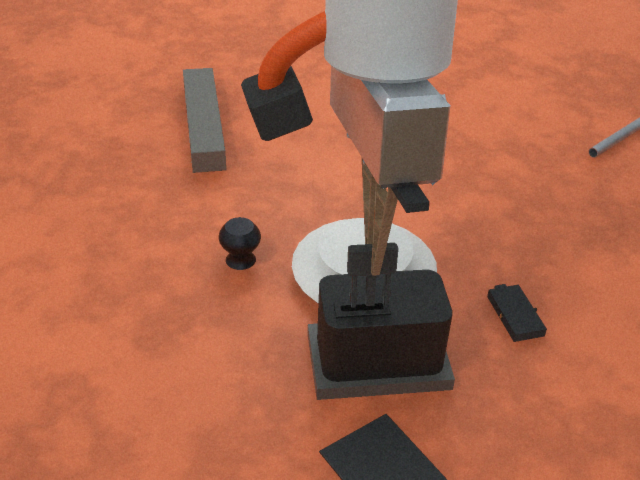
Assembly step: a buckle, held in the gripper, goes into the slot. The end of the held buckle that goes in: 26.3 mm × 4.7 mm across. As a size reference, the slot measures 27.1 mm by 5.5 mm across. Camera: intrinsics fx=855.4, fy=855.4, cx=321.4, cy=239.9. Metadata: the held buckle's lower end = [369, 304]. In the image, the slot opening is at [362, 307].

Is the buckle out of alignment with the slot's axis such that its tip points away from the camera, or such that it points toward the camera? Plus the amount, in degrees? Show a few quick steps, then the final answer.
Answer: Tip at [369, 304]
20 mm back along its center line: [371, 278]
If it were straight, that would be at [371, 280]
The difference has a component of 2.9 px away from the camera
At about 1.1 px/mm, that's 2.9 / 1.1 = 2.6 mm
Its top leans asin(2.6 / 20) = 7° that way, so its tip points toward the camera
Final answer: 7° toward
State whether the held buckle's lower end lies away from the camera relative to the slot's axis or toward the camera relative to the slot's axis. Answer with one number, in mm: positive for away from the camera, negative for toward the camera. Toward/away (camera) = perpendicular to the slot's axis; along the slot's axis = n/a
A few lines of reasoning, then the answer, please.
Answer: Tip at [369, 304], slot at [362, 307]
Gap along the axis ≈ 2.7 mm
Pushed straight in, it lands at [369, 307]
Its miss has a component of 0.7 px away from the camera
Scale that way ≈ 1.11 px/mm
Offset = 0.7 / 1.11 = 0.6 mm
Final answer: 0.6
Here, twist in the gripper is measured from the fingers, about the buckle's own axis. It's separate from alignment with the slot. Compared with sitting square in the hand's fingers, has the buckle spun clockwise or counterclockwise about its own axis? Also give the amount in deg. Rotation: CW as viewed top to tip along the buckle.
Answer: 5° clockwise
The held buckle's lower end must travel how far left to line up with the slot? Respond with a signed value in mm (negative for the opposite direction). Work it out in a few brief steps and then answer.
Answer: Tip at [369, 304], slot at [362, 307]
Gap along the axis ≈ 2.7 mm
Pushed straight in, it lands at [369, 307]
Its miss has a component of 7.0 px right
Scale that way ≈ 1.59 px/mm
Offset = 7.0 / 1.59 = 4.4 mm
Final answer: 4.4
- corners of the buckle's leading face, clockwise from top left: [350, 303], [386, 300], [388, 305], [351, 307]
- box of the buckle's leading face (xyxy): [350, 300, 388, 307]
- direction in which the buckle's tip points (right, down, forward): [-0.03, 0.84, 0.54]
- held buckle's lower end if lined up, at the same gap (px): [362, 304]
